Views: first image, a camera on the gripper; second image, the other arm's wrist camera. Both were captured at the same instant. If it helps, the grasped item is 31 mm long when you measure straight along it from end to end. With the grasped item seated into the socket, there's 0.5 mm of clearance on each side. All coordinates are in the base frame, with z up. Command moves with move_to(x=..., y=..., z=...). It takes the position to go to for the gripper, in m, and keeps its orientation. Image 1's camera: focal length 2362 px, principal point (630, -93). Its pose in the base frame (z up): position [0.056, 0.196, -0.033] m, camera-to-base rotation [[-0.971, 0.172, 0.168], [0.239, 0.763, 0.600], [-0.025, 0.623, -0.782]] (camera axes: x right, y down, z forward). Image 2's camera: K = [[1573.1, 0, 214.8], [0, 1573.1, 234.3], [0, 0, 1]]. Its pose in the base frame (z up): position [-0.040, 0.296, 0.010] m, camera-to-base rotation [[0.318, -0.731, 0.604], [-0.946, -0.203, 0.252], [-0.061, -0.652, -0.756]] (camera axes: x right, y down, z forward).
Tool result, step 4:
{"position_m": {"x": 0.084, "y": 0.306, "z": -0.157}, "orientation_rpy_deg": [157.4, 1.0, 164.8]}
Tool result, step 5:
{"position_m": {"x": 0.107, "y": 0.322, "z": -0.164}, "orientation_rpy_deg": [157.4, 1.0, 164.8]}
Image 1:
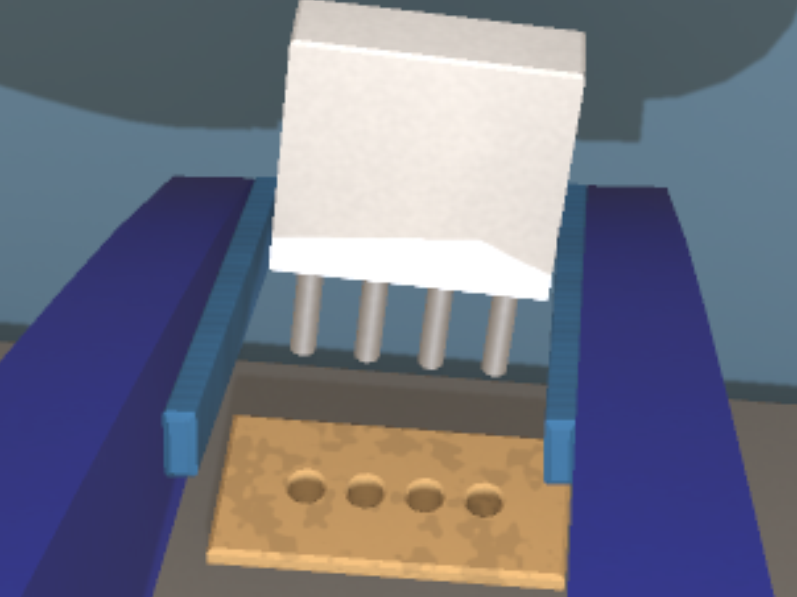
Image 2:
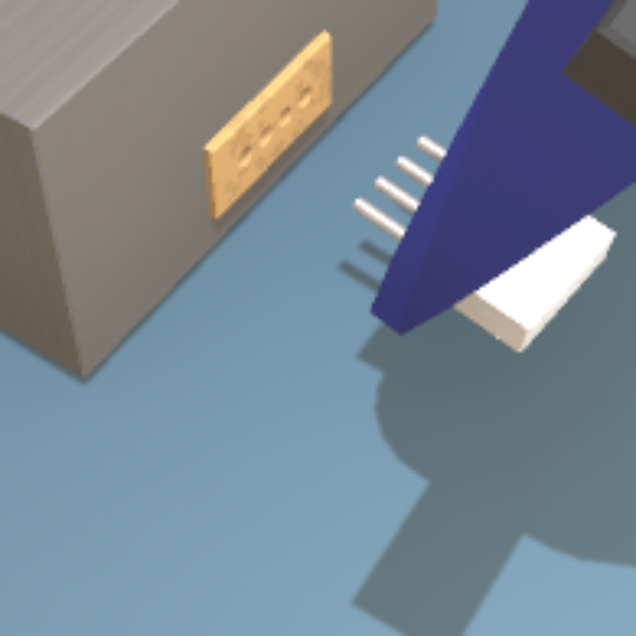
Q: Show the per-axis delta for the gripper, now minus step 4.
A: {"x": 0.023, "y": 0.016, "z": -0.007}
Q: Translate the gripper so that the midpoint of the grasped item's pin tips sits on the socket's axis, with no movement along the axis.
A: move_to(x=0.107, y=0.322, z=-0.166)
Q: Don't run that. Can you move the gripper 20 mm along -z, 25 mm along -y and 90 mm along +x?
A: move_to(x=0.197, y=0.297, z=-0.184)
